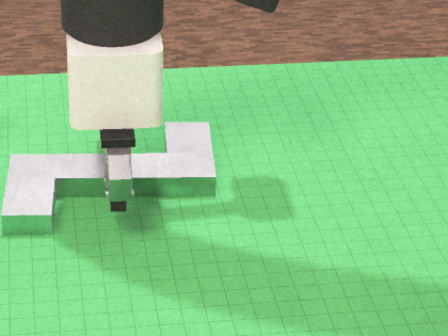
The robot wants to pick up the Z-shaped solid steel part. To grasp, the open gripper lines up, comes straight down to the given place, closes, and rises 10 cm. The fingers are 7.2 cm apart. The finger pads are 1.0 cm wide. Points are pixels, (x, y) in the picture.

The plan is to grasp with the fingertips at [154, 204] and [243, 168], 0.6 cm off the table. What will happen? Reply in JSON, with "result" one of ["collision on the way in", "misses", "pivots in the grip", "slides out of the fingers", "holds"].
{"result": "slides out of the fingers"}
